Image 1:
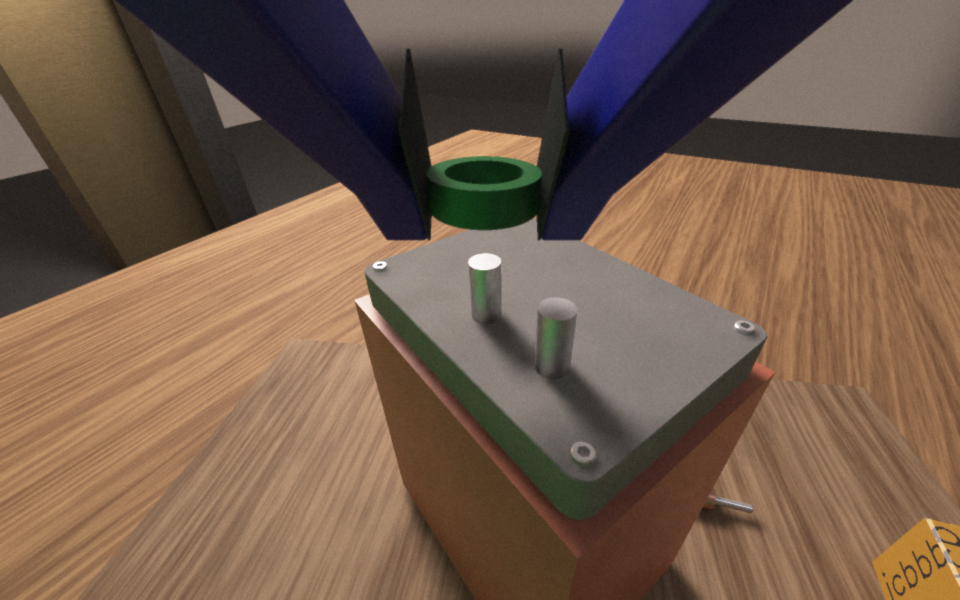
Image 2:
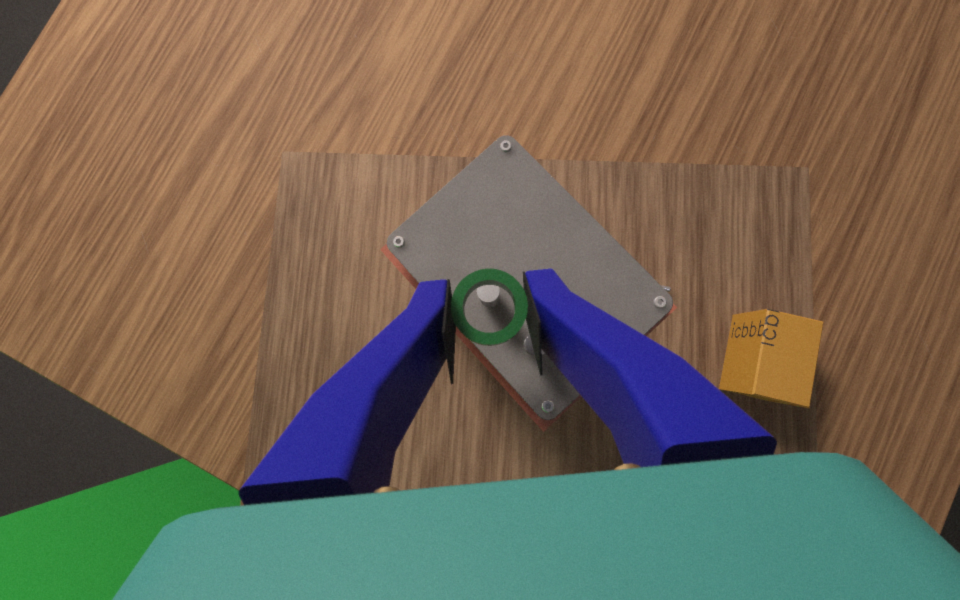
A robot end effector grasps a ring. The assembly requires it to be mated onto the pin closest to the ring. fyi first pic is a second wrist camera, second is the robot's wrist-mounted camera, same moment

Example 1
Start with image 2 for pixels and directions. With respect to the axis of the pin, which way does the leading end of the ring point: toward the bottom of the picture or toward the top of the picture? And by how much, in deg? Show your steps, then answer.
Leading end at (489, 309)
10 mm back along its center line: (489, 305)
If it were straight, that would be at (488, 306)
The difference has a component of 0.9 px toward the top of the picture
At about 3.26 px/mm, that's 0.9 / 3.26 = 0.3 mm
Its rear end leans asin(0.3 / 10) = 2° that way, so its leading end points toward the bottom of the picture
Final answer: 2° down

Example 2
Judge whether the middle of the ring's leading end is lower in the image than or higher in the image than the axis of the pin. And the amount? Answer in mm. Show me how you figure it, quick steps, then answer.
Leading end at (489, 309), pin at (488, 290)
Gap along the axis ≈ 18.6 mm
Pushed straight on, it lands at (491, 314)
Its miss has a component of 23.9 px toward the bottom of the picture
Scale that way ≈ 2.65 px/mm
Offset = 23.9 / 2.65 = 9.0 mm
Final answer: 9.0 mm lower

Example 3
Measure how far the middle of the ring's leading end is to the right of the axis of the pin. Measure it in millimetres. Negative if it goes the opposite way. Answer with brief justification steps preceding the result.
Leading end at (489, 309), pin at (488, 290)
Gap along the axis ≈ 18.6 mm
Pushed straight on, it lands at (491, 314)
Its miss has a component of 3.5 px to the right
Scale that way ≈ 2.66 px/mm
Offset = 3.5 / 2.66 = 1.3 mm
Final answer: +1.3

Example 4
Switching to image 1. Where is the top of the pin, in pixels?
(484, 261)

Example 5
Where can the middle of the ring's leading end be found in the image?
(484, 208)

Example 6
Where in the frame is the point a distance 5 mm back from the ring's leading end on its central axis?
(484, 185)

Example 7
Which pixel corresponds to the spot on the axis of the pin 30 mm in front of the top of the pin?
(480, 143)

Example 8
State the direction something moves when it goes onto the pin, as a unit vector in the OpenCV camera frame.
[0.03, 0.81, 0.59]

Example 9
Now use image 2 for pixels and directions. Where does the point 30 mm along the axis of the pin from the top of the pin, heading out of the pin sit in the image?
(483, 276)

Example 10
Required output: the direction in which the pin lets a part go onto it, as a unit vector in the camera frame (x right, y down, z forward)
[0.06, 0.11, 0.99]

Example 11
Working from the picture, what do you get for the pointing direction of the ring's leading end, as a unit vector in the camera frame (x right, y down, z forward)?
[0.03, 0.14, 0.99]

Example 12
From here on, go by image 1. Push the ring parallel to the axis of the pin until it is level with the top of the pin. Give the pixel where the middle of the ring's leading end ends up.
(486, 280)
